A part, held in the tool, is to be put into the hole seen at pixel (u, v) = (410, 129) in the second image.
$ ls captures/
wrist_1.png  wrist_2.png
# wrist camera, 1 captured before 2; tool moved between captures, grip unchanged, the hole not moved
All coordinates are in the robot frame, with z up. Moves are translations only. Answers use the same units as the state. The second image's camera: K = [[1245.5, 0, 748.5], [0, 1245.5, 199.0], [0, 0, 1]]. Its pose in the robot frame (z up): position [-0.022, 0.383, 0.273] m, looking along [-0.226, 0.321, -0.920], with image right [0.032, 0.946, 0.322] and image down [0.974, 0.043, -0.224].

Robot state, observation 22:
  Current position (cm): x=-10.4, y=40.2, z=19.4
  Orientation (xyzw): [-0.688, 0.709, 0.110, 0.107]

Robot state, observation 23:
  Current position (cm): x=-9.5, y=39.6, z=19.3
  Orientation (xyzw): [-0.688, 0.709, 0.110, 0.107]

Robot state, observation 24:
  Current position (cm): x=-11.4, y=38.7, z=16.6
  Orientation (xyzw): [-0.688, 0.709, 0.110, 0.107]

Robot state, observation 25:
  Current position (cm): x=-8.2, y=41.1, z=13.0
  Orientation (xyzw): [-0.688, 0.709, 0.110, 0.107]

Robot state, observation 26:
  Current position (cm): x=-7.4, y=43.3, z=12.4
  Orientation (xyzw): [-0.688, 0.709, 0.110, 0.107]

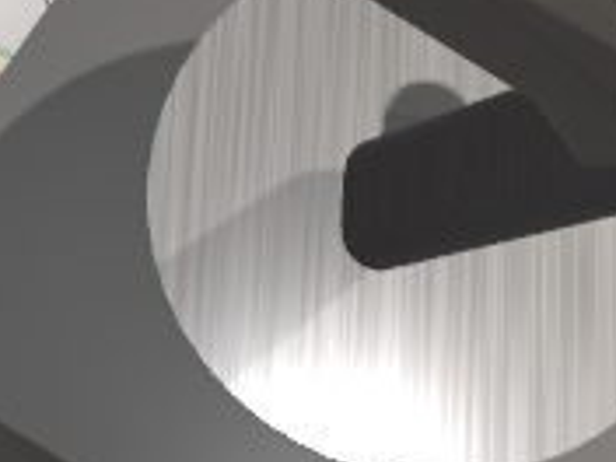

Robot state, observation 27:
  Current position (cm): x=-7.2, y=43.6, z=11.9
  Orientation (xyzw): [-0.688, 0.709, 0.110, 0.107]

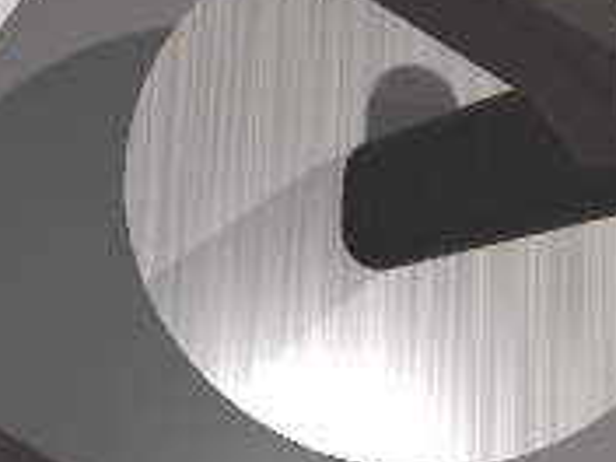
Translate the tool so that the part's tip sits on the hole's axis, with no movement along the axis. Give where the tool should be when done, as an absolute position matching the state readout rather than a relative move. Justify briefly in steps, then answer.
Now at x=-7.2, y=43.6, z=11.9
Move by x=-1.6, y=0.5, z=0.0
x: -7.2 - 1.6 = -8.8
y: 43.6 + 0.5 = 44.1
z: 11.9 + 0.0 = 11.9
Final answer: x=-8.8, y=44.1, z=11.9

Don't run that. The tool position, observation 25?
x=-8.2, y=41.1, z=13.0
